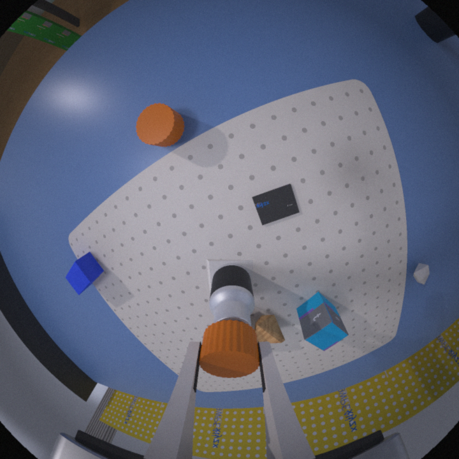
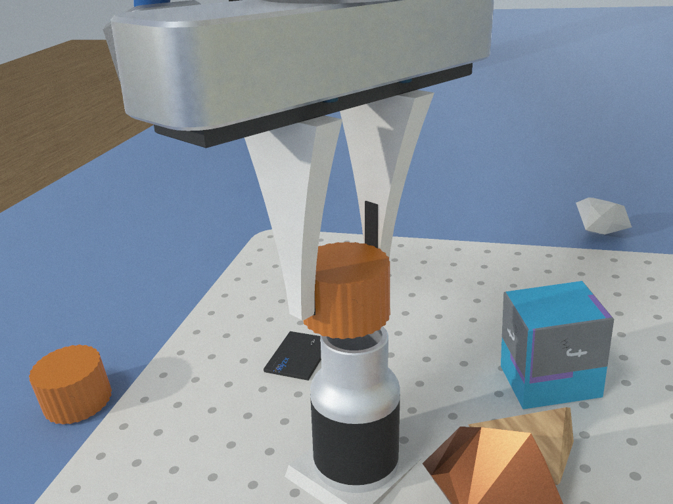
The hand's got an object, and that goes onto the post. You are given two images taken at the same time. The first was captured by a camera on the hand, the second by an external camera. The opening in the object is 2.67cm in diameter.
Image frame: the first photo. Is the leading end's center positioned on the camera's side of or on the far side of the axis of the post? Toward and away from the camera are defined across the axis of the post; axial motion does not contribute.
Camera's side
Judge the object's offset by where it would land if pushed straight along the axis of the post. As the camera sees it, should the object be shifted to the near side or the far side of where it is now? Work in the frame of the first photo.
the far side
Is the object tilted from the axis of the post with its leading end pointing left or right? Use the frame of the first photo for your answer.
Right
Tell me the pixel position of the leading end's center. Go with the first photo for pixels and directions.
[230, 337]
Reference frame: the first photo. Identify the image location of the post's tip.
[232, 329]
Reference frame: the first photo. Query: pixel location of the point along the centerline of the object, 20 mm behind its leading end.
[229, 364]
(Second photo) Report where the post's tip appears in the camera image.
[354, 334]
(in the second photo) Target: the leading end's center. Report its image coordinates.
[345, 314]
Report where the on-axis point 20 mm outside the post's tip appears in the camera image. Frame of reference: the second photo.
[353, 286]
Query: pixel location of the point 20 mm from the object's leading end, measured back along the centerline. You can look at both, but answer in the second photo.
[343, 265]
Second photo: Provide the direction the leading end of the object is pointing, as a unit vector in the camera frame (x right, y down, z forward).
[0.04, 0.89, 0.45]
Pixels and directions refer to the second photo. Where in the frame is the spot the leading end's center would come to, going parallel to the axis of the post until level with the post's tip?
[346, 333]
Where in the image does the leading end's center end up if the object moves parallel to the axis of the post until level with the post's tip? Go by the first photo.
[230, 327]
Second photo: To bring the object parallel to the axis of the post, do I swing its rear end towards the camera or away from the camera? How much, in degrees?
Away, 1°
